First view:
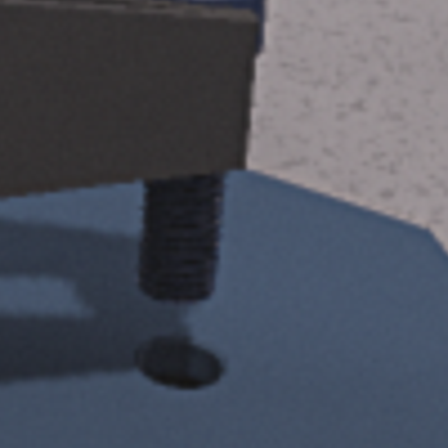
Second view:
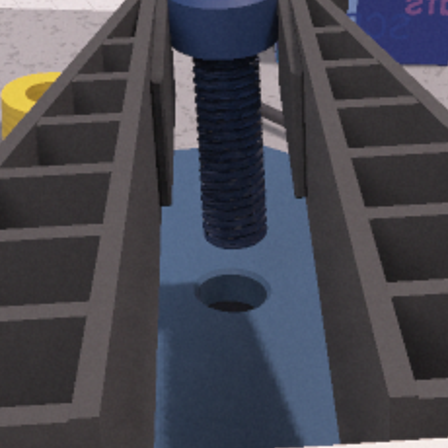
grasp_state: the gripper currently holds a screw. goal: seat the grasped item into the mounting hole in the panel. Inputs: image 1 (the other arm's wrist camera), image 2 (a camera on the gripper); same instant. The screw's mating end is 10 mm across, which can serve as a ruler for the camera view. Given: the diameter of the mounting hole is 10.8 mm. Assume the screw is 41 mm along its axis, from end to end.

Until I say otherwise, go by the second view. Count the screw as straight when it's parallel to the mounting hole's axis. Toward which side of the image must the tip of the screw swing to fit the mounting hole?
Left
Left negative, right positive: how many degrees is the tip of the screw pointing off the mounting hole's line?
5°
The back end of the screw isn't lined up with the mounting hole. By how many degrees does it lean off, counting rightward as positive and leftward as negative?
-5°
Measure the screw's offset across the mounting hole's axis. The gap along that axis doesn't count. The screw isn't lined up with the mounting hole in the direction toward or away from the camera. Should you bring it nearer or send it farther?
Farther
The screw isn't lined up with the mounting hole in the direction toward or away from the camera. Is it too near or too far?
Too near
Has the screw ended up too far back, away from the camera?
No
